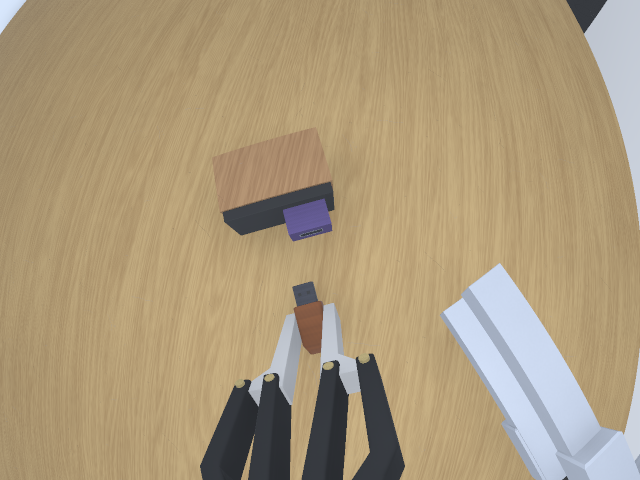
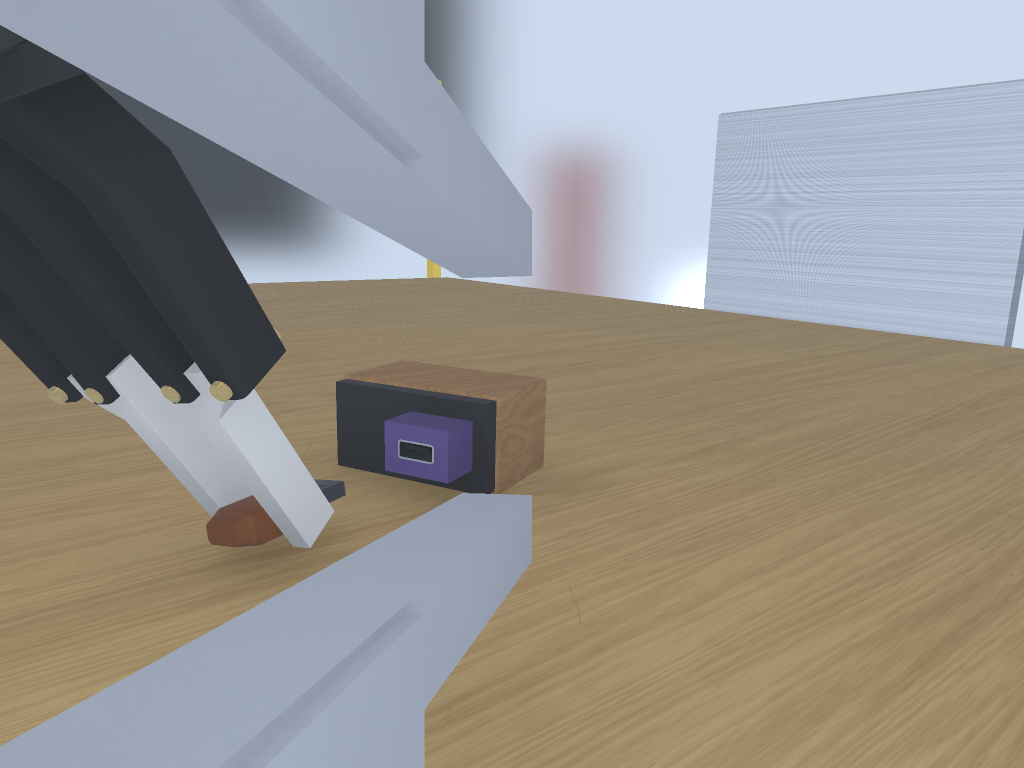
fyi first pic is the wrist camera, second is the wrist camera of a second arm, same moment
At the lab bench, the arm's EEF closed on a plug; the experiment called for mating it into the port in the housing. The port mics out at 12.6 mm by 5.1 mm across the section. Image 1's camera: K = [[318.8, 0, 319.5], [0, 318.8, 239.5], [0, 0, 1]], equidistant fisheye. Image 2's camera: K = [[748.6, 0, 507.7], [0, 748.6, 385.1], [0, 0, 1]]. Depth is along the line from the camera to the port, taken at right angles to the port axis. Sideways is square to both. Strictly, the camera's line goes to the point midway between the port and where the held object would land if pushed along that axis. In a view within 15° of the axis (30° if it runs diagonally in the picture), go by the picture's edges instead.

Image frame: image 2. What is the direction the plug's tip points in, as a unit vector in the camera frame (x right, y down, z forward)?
[0.46, -0.18, 0.87]

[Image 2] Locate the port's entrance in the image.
(415,451)

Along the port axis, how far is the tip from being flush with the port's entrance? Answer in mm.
26.5 mm

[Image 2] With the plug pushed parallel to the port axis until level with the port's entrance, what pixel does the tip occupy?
(383,463)

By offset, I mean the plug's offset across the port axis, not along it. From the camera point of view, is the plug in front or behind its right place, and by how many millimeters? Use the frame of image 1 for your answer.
Behind, 6.8 mm

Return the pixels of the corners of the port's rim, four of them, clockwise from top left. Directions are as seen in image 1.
(300,234), (321,228), (322,231), (301,236)

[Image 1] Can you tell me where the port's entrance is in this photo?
(311,232)

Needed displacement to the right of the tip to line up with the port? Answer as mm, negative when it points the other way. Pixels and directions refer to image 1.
12.3

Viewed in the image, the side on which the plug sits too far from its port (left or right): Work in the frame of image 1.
Left

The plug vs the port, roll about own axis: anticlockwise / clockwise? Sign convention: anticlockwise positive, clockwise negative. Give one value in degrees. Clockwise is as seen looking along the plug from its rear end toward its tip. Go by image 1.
8

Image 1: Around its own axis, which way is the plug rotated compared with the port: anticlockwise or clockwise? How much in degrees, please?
Anticlockwise, 8°

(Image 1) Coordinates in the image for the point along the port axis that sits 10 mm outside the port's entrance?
(315,249)

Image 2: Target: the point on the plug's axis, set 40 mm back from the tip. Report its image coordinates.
(223,533)

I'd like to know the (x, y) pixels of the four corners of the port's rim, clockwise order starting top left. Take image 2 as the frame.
(399,441), (432,447), (432,462), (399,456)

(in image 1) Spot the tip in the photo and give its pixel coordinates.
(302,284)

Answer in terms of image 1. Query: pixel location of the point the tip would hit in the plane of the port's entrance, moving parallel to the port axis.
(291,240)

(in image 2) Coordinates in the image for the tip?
(329,487)

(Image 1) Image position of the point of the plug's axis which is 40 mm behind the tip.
(320,351)

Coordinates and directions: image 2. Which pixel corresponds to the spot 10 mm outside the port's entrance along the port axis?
(397,459)
